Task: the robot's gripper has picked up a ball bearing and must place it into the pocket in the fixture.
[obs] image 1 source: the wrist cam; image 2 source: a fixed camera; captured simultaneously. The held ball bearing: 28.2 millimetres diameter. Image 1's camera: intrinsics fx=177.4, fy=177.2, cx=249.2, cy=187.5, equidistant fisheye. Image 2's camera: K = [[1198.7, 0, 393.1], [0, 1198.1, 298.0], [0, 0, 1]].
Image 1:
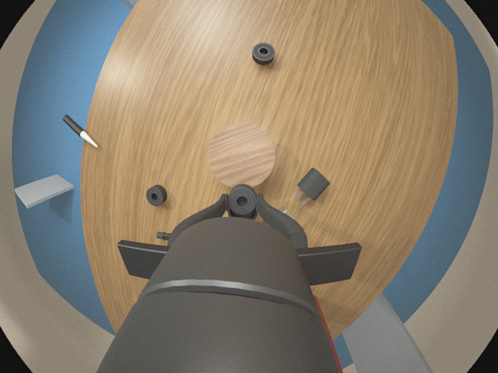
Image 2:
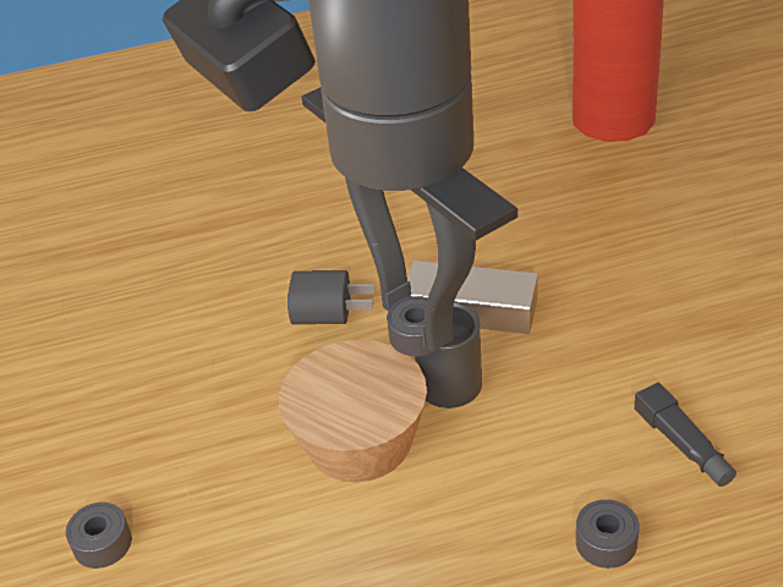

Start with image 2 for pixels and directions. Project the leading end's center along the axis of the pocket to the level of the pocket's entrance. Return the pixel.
(417, 339)

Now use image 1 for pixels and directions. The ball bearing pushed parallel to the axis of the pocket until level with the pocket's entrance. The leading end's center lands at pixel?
(242, 196)

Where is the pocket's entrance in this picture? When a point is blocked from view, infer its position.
(242, 211)

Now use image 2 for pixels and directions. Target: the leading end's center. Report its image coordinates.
(417, 335)

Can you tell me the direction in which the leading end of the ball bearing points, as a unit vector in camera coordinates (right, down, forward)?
[0.08, 0.72, 0.68]

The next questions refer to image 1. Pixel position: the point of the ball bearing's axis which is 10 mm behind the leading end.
(242, 199)

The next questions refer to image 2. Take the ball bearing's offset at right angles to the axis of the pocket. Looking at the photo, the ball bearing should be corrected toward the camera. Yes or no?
No

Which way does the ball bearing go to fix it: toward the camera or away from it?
Away from the camera, 9.5 mm.

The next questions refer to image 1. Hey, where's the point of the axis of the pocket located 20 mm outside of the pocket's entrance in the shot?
(242, 218)

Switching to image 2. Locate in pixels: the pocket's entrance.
(445, 323)

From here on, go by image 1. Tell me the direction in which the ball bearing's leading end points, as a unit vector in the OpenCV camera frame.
[0.00, -0.27, 0.96]

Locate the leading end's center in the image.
(242, 196)

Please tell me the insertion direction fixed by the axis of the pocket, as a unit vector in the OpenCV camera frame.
[0.00, -0.27, 0.96]

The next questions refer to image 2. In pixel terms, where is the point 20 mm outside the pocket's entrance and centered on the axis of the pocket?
(443, 294)

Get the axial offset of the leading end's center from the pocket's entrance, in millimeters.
2.7

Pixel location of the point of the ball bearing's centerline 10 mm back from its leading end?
(416, 321)

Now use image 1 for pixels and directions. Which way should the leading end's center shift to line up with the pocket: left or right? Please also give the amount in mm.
1.8 mm right

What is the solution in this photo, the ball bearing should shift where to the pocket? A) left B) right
B
